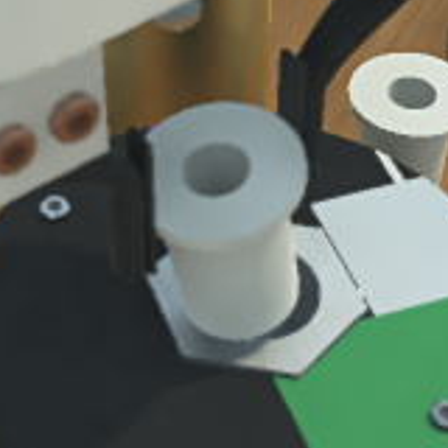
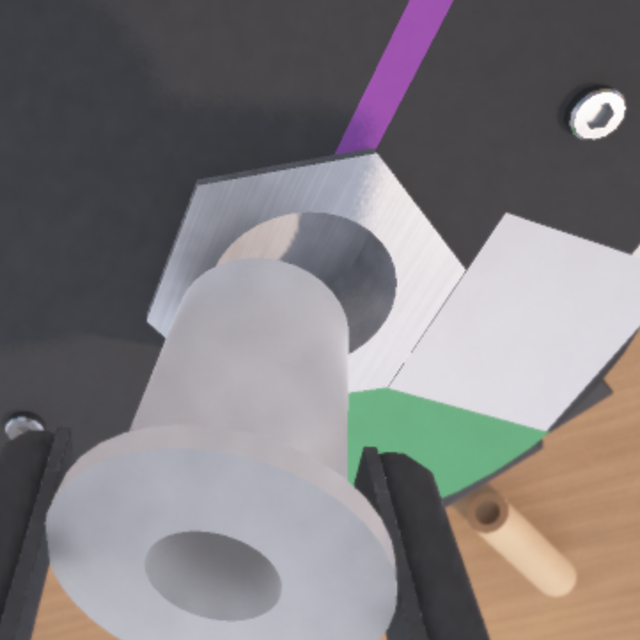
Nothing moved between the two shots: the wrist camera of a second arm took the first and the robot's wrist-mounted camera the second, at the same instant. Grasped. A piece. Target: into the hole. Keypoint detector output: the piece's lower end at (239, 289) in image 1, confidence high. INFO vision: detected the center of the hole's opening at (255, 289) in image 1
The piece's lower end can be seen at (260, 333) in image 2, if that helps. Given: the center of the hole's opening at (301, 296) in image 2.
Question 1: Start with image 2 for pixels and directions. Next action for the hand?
Tilt the piece's tail end 11° right and 4° farther from the camera, pivoting on its tip. Move the piece 0.0049 m right. Then guide it straight in.
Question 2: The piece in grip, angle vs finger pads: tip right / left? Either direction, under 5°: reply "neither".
Right
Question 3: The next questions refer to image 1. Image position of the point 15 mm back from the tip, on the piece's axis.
(227, 229)
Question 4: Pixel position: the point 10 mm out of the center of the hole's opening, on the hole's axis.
(259, 245)
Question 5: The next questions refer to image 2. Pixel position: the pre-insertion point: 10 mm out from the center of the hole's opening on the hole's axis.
(316, 355)
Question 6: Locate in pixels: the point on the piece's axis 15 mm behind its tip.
(240, 436)
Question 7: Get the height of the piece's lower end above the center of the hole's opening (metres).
0.0047
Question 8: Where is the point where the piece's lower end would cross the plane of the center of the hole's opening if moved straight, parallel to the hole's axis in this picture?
(256, 307)
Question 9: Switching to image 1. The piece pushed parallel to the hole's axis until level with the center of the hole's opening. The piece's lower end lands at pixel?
(237, 309)
